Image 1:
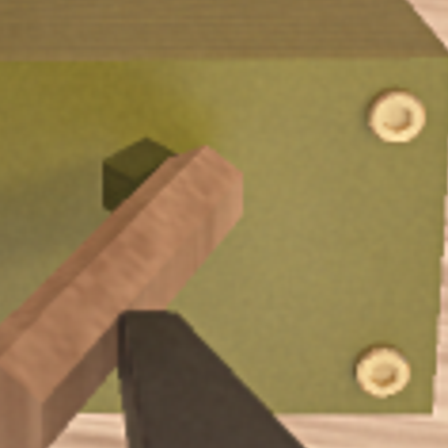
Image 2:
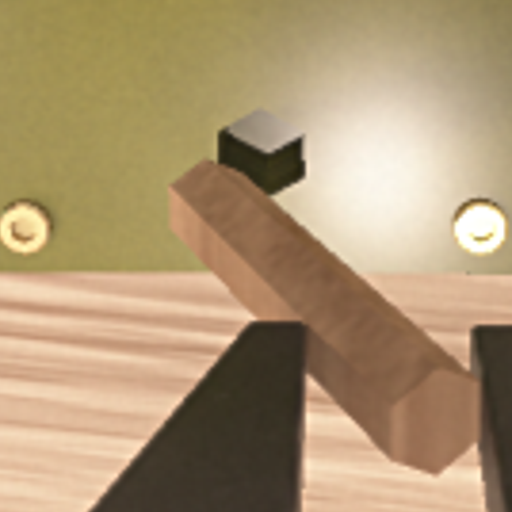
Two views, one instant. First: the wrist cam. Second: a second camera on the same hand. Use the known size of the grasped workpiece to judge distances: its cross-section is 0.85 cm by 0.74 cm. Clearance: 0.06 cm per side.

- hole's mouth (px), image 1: (145, 183)
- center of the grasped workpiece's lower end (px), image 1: (204, 187)
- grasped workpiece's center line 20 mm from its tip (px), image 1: (122, 276)
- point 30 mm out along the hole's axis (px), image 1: (179, 337)
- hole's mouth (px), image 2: (261, 155)
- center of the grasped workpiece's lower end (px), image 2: (205, 200)
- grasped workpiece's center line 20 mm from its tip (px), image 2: (295, 285)
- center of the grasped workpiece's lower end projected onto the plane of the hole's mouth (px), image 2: (210, 176)
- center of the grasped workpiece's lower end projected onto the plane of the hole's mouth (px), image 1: (197, 162)
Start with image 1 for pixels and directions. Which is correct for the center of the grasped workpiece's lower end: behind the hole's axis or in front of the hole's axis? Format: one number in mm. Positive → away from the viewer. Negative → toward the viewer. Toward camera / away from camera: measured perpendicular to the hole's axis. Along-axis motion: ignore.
-0.8
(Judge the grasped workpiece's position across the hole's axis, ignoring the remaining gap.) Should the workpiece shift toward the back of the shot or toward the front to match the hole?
Toward the back
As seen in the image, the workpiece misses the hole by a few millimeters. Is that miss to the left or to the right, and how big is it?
To the right, 5.4 mm
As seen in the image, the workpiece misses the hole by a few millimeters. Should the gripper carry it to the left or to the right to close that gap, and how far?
To the left, 5.4 mm
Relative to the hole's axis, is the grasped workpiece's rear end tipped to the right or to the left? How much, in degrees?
left, 26 degrees
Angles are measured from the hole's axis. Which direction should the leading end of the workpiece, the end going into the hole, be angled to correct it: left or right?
left
